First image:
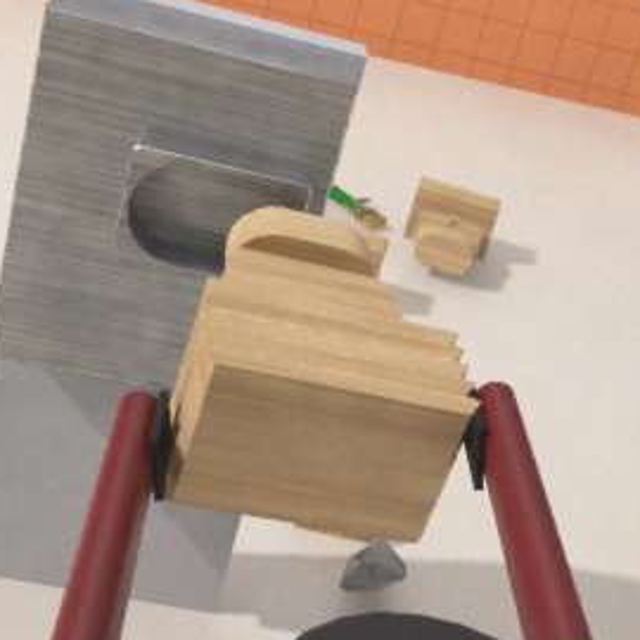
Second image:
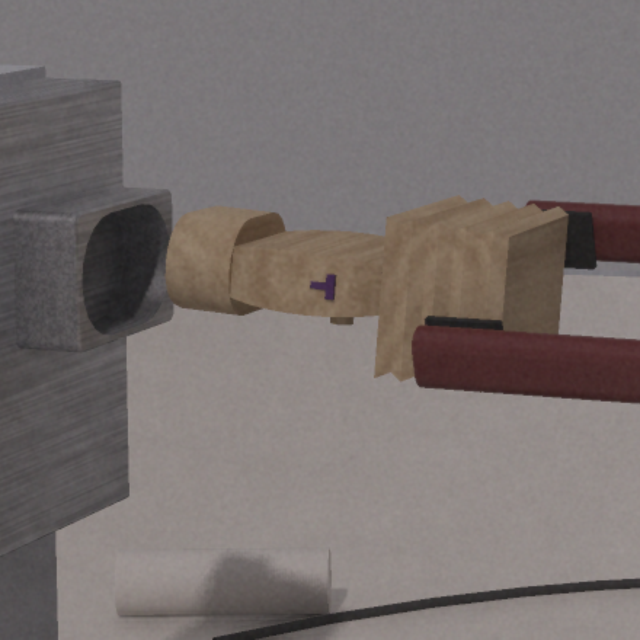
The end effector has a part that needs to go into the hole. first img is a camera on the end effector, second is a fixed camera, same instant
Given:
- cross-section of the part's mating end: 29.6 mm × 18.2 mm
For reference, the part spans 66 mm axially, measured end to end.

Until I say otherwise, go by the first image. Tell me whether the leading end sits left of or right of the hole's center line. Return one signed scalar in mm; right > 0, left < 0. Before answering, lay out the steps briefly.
Leading end at (298, 251), hole at (211, 222)
Gap along the axis ≈ 4.4 mm
Pushed straight in, it lands at (298, 242)
Its miss has a component of 89.3 px right
Scale that way ≈ 4.91 px/mm
Offset = 89.3 / 4.91 = 18.2 mm
So: 18.2
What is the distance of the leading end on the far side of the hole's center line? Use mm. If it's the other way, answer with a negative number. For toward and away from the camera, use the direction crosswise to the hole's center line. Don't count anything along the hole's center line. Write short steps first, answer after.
The first image: leading end at (298, 251), hole at (211, 222)
The second image: leading end at (194, 255), hole at (127, 268)
Let g be the gap along the axis, d the offset away from the first image's camera, and s the offset to the right in the first image
s ≈ 18.2 mm
In the first image it looks 2.3 mm out along the axis: 0.38 g + 0.92 d - 0.09 s = 2.3
In the second image it looks 12.4 mm out along the axis: 0.88 g + 0.14 d + 0.45 s = 12.4
Solving: g = 4.4 mm, d = 2.5 mm
So: 2.5
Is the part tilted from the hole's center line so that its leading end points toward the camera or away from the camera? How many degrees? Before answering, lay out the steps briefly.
Leading end at (298, 251)
50 mm back along its center line: (314, 395)
If it were straight, that would be at (296, 372)
The difference has a component of 23.1 px away from the camera
At about 5.32 px/mm, that's 23.1 / 5.32 = 4.3 mm
Its tail end leans asin(4.3 / 50) = 5° that way, so its leading end points toward the camera
So: Toward, 5°
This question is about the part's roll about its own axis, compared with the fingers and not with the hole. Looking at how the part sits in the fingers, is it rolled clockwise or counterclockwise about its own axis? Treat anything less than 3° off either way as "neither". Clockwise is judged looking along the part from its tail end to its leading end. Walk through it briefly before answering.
Across its leading end, its midline runs from (231, 235) to (363, 266)
Square in the fingers, that would run from (229, 254) to (366, 247)
So it's rolled about 18° clockwise
So: Clockwise
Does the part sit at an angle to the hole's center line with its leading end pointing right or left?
Left
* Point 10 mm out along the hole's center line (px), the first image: (207, 241)
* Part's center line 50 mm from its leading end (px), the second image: (447, 287)
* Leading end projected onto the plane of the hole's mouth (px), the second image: (174, 254)
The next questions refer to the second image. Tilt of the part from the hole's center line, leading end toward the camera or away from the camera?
Toward
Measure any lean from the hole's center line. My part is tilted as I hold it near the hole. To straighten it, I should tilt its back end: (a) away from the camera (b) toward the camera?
b
